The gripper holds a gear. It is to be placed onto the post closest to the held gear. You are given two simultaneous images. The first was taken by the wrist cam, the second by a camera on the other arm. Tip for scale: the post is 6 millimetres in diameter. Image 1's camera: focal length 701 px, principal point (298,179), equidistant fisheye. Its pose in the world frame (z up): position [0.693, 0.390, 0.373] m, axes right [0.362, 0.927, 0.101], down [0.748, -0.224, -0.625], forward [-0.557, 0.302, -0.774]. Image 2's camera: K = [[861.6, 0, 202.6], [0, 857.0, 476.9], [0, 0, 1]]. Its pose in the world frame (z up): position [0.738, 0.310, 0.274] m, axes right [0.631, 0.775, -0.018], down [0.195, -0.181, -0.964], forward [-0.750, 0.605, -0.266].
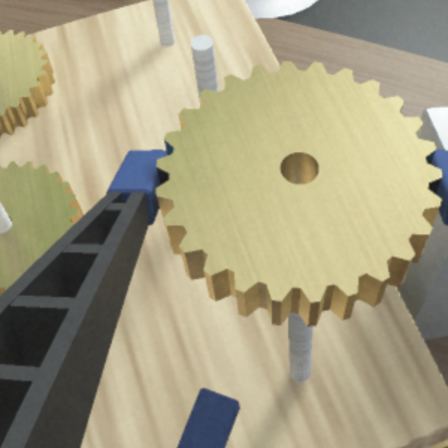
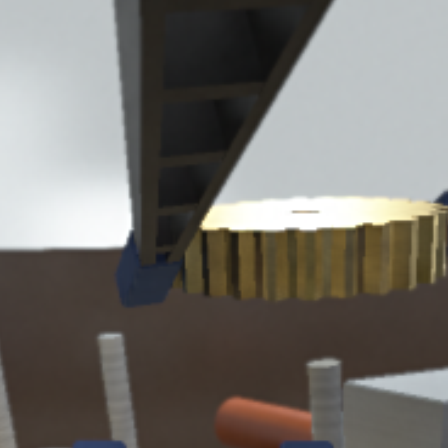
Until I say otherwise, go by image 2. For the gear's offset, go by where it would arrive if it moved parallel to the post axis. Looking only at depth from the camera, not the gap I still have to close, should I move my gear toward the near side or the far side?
Toward the near side.
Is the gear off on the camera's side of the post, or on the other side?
the other side
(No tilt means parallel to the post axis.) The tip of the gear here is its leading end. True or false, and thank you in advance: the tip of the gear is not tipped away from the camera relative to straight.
False
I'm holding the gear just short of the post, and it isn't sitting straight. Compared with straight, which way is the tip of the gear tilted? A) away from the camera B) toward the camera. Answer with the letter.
A
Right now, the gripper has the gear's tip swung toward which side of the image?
Left
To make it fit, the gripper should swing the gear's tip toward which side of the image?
Right
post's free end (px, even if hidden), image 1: (300,266)
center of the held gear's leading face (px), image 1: (297,200)
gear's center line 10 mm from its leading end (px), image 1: (299,171)
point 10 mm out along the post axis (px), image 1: (301,241)
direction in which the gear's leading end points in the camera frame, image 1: [-0.03, 0.54, 0.84]
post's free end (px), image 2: (323,363)
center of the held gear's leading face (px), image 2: (303,273)
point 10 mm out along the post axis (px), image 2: (320,310)
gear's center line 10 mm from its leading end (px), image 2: (303,218)
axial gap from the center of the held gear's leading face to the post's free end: 16.3 mm
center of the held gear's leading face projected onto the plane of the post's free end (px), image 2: (309,359)
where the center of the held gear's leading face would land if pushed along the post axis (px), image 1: (297,245)
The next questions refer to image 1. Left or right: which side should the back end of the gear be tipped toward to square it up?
Left
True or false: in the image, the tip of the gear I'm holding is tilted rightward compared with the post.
False
